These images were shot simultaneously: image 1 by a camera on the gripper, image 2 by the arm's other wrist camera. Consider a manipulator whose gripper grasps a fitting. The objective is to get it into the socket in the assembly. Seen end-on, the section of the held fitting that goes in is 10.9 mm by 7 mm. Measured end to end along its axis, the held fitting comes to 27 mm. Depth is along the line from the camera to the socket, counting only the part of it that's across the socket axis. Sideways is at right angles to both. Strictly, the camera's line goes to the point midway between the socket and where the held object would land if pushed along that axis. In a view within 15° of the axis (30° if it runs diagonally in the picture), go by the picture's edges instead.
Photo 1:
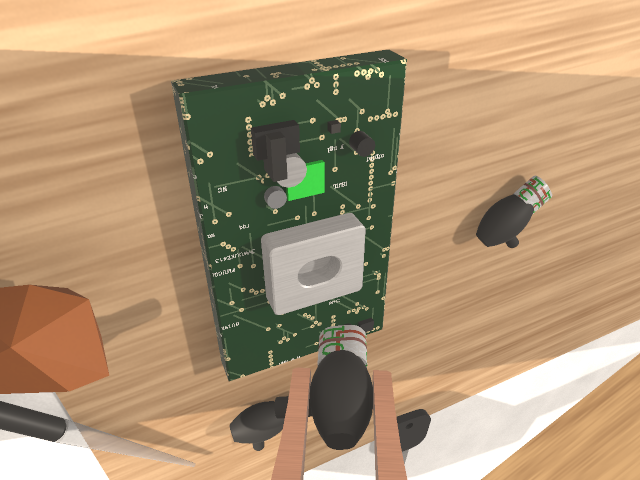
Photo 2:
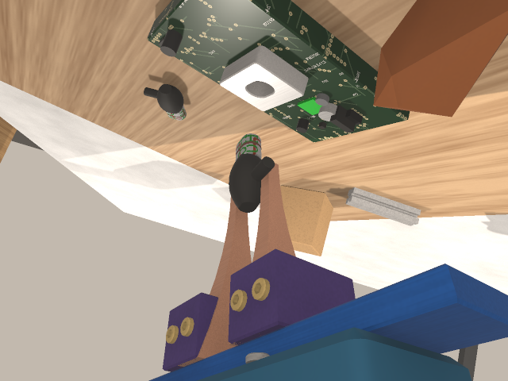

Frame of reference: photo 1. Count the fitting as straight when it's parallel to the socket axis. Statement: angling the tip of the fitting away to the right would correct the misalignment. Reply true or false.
false
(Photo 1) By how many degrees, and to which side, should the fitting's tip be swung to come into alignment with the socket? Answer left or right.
24 degrees, left
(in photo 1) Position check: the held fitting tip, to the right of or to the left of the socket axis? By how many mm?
left, 4.0 mm
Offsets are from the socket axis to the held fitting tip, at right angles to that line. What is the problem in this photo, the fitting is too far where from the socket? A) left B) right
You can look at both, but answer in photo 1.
A
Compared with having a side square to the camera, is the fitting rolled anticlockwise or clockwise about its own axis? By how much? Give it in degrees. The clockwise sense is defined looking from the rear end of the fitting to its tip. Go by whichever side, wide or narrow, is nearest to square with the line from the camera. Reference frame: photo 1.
anticlockwise, 9°
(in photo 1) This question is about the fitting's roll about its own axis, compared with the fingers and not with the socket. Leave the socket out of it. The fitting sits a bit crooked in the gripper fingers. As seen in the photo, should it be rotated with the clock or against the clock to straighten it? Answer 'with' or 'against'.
with
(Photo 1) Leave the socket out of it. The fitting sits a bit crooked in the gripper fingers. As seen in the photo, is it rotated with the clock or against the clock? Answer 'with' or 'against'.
against
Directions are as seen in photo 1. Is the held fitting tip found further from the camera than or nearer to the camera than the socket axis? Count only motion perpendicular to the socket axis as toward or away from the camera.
nearer
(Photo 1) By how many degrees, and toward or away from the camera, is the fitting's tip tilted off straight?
12 degrees, away from the camera.
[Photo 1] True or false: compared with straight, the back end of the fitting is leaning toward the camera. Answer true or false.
true
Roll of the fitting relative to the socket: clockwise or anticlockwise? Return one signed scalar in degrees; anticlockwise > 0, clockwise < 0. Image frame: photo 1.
9
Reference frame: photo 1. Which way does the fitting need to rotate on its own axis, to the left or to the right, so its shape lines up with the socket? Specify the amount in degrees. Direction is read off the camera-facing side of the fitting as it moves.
right, 9°
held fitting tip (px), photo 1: (342,335)
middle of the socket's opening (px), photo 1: (320,272)
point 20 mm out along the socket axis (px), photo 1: (353,321)
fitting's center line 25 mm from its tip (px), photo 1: (340,431)
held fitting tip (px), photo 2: (248,143)
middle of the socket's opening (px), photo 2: (259,89)
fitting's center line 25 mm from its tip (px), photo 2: (247,201)
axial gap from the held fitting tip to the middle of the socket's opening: 23.3 mm
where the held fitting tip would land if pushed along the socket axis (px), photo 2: (266,86)
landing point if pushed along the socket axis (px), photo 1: (304,276)
